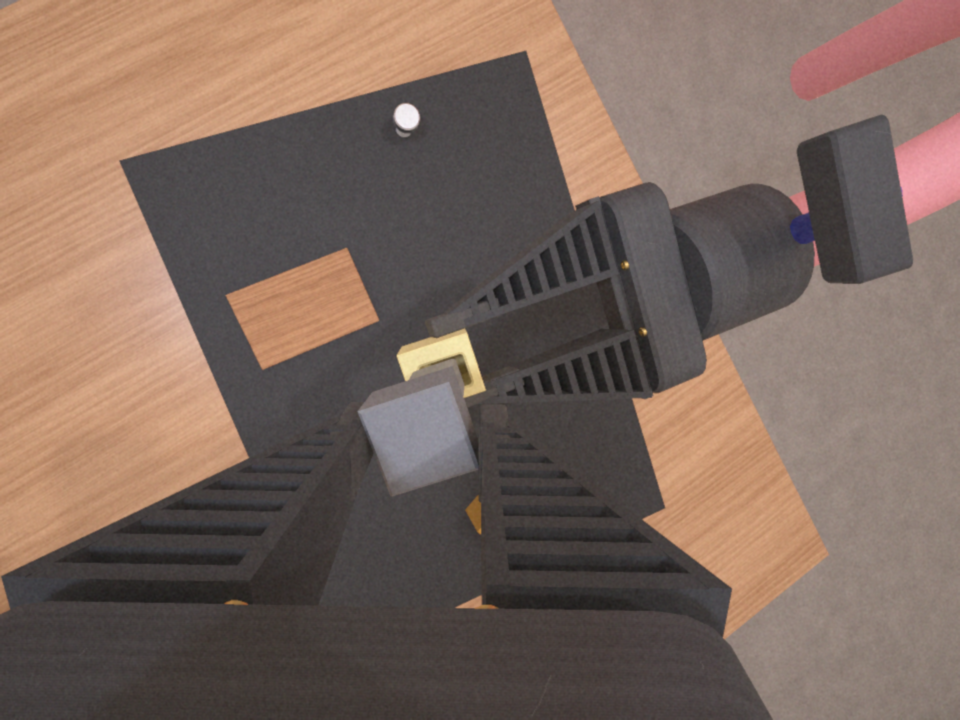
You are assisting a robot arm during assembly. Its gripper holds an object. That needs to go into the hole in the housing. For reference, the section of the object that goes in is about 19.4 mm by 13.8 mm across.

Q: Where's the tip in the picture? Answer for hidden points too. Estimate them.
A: [438, 379]
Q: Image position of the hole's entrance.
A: [445, 375]
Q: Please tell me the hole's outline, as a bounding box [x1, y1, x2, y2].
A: [418, 353, 472, 398]
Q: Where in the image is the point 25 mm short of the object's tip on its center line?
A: [433, 394]
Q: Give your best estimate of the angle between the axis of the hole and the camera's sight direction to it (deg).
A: 10 degrees
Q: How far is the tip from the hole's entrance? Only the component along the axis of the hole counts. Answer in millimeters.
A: Hard to tell from nearly end-on: probably 0 to 20 mm. A look from the side would settle it.
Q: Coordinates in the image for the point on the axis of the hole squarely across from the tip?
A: [445, 376]
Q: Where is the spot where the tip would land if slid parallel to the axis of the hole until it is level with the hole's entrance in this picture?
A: [438, 379]
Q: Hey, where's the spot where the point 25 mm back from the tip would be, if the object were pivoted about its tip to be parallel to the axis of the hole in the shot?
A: [438, 392]
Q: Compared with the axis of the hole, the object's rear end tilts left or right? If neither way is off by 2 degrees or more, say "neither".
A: left
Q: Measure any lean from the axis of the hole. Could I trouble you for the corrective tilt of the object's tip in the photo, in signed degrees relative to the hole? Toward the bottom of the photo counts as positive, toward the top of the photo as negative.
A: +2°
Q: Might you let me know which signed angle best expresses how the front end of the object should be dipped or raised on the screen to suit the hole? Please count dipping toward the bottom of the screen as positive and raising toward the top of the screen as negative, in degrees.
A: +2°
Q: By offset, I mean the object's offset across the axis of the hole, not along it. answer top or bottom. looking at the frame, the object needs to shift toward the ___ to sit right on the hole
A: top
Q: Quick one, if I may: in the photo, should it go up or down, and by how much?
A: Up, 1 mm
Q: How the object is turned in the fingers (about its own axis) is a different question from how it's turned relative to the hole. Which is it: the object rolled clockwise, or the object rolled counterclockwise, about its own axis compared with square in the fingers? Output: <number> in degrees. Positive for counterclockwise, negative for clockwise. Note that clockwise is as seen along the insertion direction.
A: +20
